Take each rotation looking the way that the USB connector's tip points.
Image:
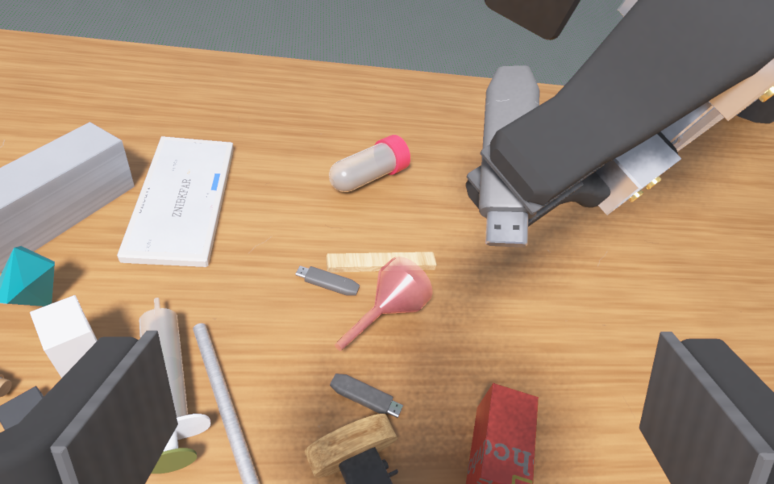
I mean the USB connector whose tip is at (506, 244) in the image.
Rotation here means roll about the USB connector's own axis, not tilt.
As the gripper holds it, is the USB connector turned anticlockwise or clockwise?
clockwise

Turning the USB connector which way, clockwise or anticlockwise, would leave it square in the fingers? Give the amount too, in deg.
anticlockwise, 19°
